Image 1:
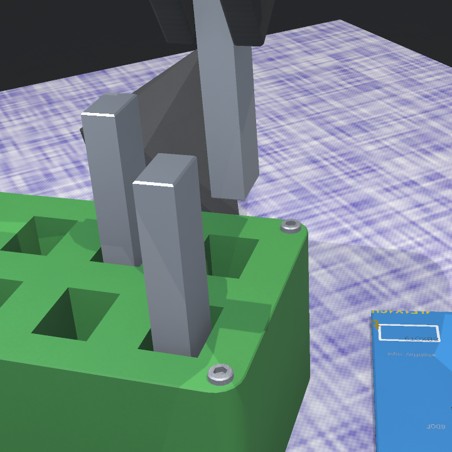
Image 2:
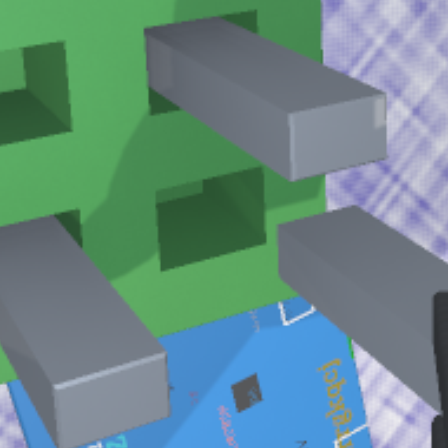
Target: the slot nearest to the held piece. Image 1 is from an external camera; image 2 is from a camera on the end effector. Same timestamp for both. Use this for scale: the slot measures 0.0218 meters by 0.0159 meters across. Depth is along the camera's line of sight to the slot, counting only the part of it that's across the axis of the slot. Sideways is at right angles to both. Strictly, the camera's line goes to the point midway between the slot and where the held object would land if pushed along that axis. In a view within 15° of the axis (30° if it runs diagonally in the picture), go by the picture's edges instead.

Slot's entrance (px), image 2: (212, 218)
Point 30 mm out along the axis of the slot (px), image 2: (292, 285)
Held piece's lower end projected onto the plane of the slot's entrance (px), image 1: (238, 234)
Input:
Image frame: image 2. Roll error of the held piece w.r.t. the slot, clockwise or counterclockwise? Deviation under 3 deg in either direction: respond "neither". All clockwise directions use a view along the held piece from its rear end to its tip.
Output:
neither
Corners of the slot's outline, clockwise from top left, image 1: (209, 234), (259, 239), (238, 278), (185, 272)
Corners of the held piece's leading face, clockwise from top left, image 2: (277, 225), (351, 206), (353, 253), (279, 273)
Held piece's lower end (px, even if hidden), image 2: (316, 239)
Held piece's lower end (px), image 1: (236, 187)
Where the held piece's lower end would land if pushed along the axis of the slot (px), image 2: (273, 207)
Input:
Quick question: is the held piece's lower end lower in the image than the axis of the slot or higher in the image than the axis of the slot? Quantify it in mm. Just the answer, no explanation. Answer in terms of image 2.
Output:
Higher, 8.4 mm
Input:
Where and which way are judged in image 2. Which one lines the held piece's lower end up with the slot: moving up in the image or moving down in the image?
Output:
Down
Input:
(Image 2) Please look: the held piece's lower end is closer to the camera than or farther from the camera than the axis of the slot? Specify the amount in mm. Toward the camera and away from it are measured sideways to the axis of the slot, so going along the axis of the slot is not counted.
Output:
Farther, 9.5 mm
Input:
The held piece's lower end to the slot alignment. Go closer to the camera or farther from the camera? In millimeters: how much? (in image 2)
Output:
Closer, 9.5 mm
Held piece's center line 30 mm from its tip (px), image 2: (415, 312)
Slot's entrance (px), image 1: (223, 255)
